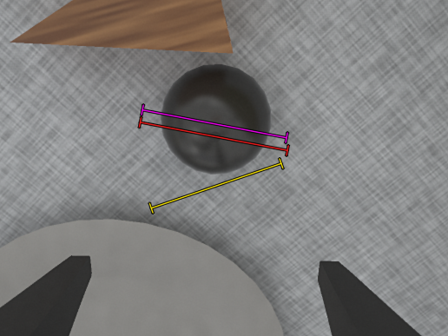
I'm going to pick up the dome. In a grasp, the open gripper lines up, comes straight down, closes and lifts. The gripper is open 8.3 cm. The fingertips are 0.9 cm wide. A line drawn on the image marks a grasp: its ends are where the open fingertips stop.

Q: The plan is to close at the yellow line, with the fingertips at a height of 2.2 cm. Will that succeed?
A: No.
